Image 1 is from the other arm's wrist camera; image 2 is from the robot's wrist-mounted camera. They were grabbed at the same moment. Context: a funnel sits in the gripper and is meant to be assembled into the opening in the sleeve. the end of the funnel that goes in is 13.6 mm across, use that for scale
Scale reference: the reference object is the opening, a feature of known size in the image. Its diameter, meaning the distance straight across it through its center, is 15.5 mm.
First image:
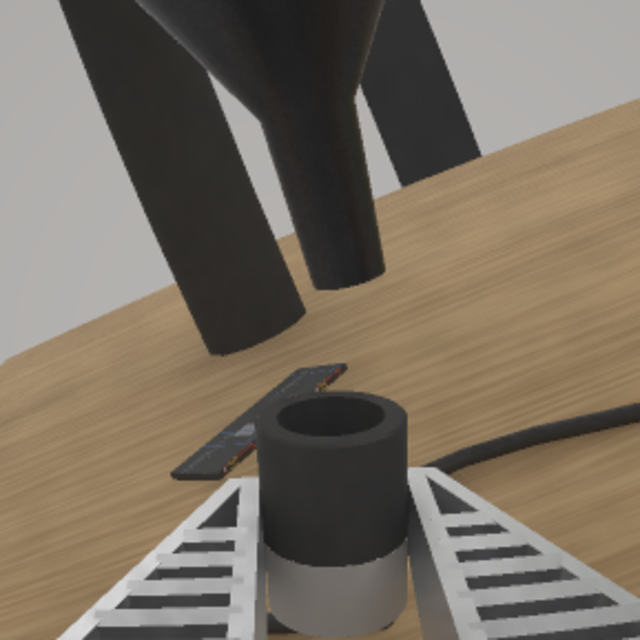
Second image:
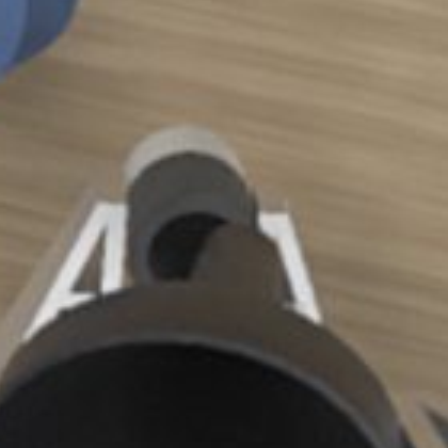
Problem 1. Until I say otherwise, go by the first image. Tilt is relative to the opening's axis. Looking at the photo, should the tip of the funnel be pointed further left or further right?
It should be pointed further left.
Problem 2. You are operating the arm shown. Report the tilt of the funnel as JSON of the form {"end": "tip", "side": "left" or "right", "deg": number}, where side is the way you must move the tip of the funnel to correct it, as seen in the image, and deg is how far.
{"end": "tip", "side": "left", "deg": 11.7}
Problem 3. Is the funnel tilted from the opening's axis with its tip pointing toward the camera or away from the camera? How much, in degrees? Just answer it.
2.6° away
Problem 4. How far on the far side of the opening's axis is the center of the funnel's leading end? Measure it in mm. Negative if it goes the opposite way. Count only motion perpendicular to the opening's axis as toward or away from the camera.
9
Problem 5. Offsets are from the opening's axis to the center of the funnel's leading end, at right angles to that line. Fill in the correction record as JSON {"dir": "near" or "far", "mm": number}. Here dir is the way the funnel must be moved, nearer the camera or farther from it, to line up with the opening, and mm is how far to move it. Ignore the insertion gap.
{"dir": "near", "mm": 9}
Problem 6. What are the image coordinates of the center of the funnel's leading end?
(349, 277)
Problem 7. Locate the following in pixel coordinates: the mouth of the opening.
(330, 415)
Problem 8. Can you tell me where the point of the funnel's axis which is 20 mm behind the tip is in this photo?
(315, 143)
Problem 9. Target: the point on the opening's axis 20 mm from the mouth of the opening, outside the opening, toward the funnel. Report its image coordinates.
(325, 276)
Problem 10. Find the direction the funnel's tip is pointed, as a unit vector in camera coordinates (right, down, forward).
[0.24, 0.91, 0.34]
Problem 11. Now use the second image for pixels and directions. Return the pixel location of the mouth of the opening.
(196, 257)
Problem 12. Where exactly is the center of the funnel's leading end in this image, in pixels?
(240, 258)
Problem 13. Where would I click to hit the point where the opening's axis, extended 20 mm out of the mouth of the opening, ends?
(208, 317)
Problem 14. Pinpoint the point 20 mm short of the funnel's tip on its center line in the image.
(225, 327)
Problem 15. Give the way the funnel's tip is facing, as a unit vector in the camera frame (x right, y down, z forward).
[0.16, -0.41, 0.90]
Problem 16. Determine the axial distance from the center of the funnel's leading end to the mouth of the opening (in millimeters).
18
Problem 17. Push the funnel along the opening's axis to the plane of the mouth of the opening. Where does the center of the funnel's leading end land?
(227, 209)
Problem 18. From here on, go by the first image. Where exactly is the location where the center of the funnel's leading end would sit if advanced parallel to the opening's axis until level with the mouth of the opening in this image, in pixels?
(353, 394)
